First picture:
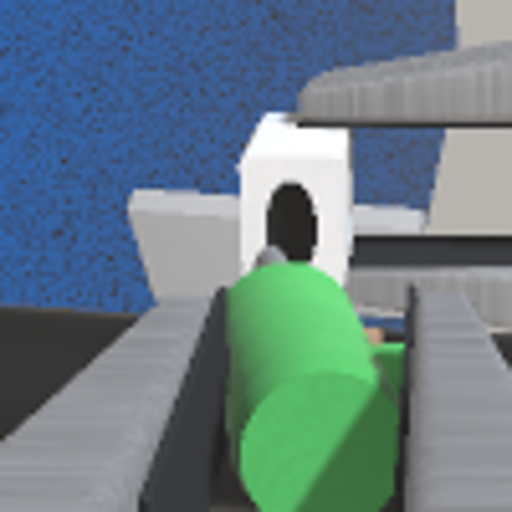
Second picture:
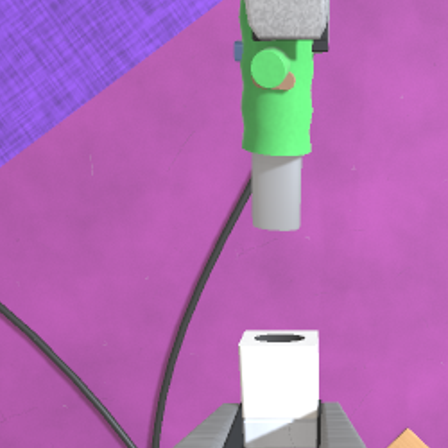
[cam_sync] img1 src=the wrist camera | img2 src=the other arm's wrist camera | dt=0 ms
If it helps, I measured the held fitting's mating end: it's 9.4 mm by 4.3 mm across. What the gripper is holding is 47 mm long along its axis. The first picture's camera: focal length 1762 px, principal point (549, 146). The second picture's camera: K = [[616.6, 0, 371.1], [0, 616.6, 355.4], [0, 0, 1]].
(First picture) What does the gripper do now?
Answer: Tilt the held fitting's back end 8.6° left and 6.3° away from the camera, pivoting on its tip. Then slide it straight in.
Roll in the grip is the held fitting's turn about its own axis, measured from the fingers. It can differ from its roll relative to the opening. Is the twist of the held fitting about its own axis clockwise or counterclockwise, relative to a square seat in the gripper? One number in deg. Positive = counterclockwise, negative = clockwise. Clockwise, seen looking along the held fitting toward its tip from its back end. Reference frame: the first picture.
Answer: 0.3
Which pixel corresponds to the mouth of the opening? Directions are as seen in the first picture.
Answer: (291, 228)
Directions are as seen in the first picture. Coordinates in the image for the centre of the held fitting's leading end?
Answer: (271, 292)
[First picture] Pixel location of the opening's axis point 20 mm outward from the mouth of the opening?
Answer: (273, 283)
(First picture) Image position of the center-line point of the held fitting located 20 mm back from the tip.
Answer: (290, 349)
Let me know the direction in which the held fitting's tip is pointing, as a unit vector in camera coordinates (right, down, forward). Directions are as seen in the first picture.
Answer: [-0.23, -0.16, 0.96]
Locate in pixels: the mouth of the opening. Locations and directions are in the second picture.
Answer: (279, 338)
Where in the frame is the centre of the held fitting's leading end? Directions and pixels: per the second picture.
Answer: (276, 227)
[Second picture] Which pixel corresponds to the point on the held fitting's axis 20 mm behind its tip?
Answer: (276, 121)
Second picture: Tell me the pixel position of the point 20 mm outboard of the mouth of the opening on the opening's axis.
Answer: (276, 243)
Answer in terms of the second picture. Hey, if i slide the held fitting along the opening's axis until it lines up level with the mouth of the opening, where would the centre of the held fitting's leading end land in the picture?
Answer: (279, 338)
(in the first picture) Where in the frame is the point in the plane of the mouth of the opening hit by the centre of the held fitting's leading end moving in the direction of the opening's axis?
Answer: (292, 228)
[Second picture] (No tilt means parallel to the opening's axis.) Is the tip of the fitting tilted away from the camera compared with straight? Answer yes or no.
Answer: yes
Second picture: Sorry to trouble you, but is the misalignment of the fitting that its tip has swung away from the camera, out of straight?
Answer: Yes
